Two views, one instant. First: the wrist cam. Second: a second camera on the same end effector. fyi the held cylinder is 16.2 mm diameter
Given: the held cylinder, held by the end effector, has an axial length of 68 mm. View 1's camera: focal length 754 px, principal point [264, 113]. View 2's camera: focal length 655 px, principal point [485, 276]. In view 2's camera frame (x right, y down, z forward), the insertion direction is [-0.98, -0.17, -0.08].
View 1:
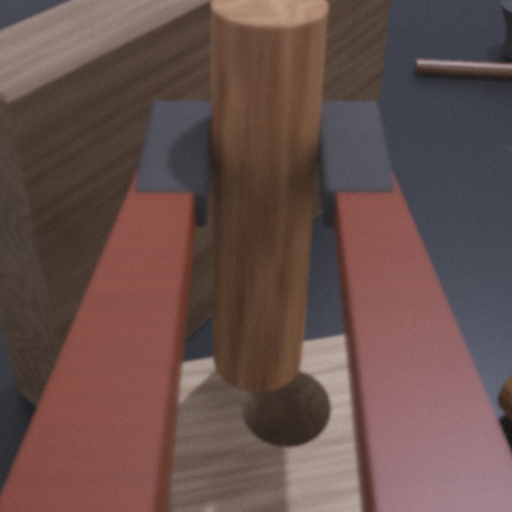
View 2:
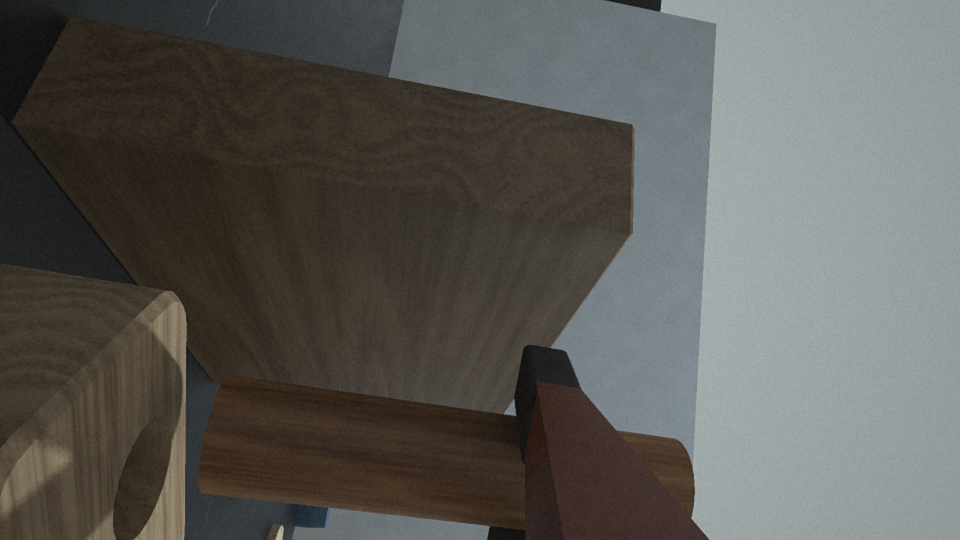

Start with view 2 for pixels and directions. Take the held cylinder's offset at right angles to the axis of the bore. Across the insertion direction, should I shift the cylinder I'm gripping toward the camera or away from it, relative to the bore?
I should shift it toward the camera.

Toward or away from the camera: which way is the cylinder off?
Away from the camera

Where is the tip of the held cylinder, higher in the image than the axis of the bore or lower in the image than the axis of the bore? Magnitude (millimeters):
7.1 mm higher

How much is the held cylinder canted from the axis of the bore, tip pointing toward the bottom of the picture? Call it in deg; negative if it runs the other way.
+1.2

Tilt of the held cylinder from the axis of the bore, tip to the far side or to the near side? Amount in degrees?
4.2 degrees to the near side

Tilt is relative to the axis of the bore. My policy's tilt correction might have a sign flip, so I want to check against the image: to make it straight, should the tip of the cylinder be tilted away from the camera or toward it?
The tip should be tilted away from the camera.
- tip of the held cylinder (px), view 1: [257, 356]
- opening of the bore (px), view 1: [286, 405]
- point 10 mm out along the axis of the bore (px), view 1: [287, 370]
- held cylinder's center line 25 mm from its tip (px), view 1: [261, 248]
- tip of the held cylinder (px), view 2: [217, 432]
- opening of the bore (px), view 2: [144, 478]
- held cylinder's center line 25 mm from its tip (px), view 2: [394, 455]
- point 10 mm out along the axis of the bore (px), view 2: [221, 489]
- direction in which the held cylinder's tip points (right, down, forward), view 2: [-0.97, -0.17, -0.16]
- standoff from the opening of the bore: 7.1 mm
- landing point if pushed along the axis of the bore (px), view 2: [165, 425]
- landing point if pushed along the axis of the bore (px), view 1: [257, 381]

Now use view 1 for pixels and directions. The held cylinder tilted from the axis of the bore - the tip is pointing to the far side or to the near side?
near side

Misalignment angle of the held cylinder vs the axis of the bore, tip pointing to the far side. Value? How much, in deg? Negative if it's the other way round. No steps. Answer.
-4.3
